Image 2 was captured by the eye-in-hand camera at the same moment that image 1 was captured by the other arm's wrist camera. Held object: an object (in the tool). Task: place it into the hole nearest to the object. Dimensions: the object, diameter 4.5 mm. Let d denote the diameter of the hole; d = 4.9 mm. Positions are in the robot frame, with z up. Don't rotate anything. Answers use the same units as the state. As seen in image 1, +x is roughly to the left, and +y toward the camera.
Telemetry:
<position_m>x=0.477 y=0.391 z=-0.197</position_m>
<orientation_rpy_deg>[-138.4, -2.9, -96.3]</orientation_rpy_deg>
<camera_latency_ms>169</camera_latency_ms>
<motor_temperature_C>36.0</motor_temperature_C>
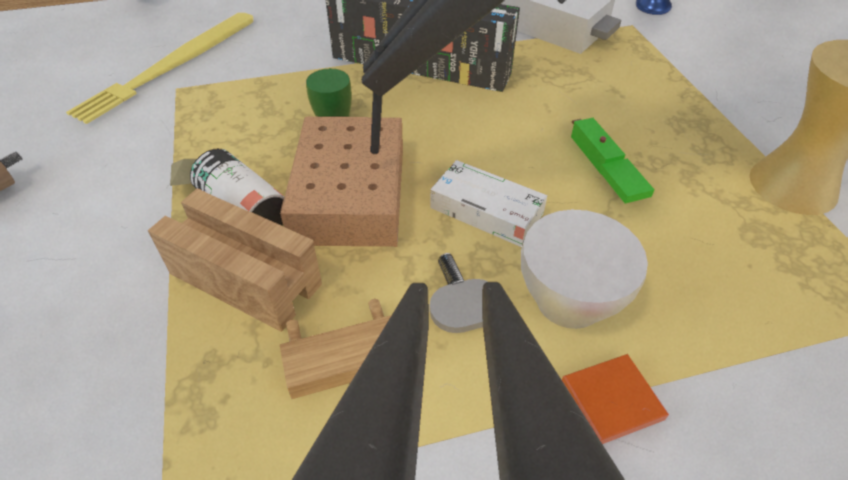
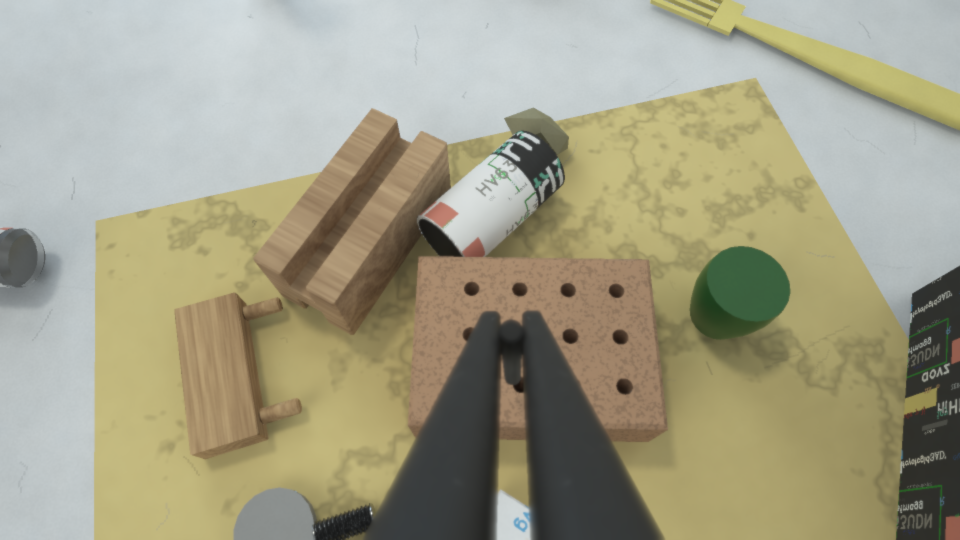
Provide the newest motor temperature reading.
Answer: 36.0 C

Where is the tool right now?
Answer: x=0.477 y=0.391 z=-0.197

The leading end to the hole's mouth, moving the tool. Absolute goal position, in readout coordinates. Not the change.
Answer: x=0.477 y=0.388 z=-0.209

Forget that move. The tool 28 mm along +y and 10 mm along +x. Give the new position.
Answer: x=0.487 y=0.419 z=-0.197
